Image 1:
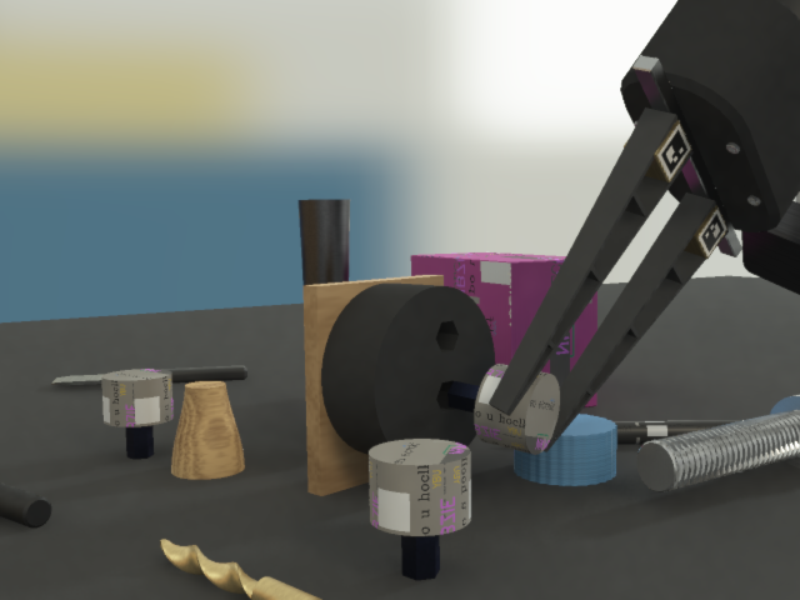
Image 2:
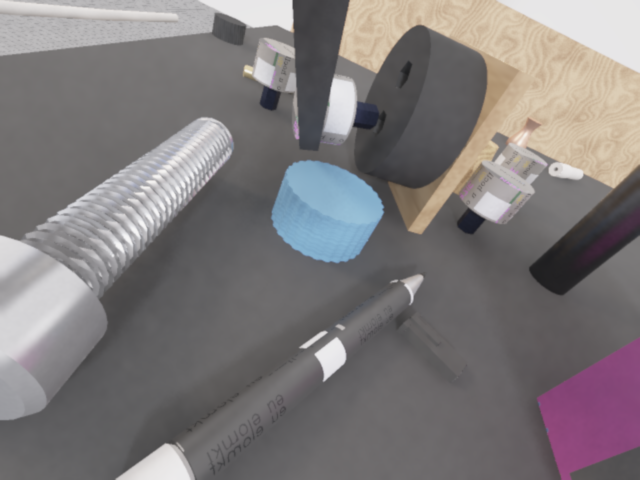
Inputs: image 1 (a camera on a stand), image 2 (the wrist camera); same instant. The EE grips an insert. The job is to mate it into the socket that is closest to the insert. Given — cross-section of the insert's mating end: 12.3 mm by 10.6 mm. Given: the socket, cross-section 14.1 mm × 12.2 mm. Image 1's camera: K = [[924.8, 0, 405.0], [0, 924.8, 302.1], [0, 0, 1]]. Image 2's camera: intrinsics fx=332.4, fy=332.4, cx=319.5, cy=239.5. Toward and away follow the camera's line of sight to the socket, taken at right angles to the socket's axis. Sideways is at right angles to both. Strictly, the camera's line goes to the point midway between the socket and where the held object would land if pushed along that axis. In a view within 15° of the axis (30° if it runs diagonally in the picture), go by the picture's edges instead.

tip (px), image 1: (454, 394)
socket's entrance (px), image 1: (448, 396)
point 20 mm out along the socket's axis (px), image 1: (487, 403)
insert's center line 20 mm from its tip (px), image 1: (499, 404)
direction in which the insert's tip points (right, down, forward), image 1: [-0.84, -0.14, 0.52]
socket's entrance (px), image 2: (379, 123)
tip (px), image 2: (373, 117)
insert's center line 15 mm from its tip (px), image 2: (346, 112)
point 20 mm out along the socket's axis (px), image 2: (344, 110)
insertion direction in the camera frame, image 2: [0.93, 0.23, 0.28]
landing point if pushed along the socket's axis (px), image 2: (380, 120)
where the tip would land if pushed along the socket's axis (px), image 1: (446, 393)

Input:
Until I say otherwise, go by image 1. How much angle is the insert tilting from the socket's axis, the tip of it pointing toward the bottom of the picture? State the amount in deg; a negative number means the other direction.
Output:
-3.0

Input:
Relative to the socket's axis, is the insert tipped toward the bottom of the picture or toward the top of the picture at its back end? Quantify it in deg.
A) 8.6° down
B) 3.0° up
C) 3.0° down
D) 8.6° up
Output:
C

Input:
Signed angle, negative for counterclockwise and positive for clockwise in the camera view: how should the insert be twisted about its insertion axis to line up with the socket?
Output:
-15.7°

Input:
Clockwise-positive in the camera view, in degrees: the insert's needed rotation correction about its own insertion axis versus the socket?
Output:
-15.7°

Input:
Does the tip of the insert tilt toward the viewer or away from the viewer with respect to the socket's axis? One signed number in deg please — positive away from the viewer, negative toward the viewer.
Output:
-12.4

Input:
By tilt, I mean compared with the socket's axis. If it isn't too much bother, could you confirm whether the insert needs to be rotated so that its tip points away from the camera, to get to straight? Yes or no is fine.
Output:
Yes

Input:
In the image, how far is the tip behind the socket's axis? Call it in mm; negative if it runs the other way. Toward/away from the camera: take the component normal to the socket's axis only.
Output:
-1.2

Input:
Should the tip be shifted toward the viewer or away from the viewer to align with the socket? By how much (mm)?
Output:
1.2 mm away
